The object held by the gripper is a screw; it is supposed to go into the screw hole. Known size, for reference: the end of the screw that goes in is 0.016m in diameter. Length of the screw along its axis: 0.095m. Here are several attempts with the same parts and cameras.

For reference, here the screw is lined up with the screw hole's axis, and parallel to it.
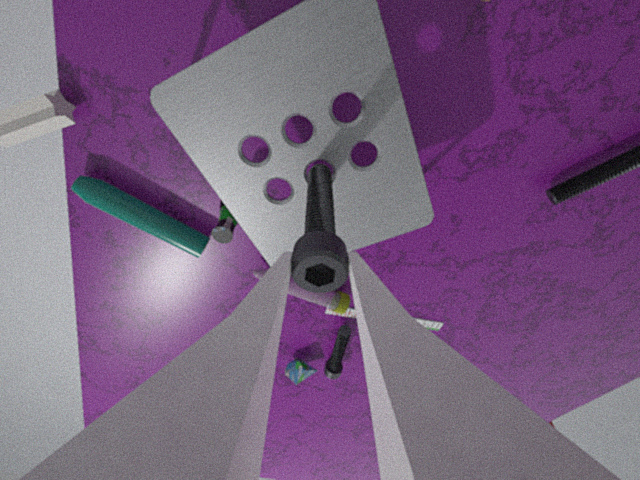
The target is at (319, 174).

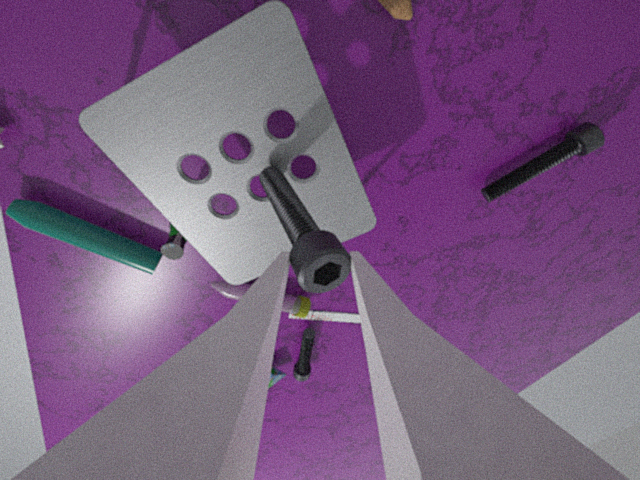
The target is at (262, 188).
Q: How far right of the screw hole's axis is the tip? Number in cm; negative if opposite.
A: +0.50
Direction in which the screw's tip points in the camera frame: [-0.36, -0.58, 0.73]
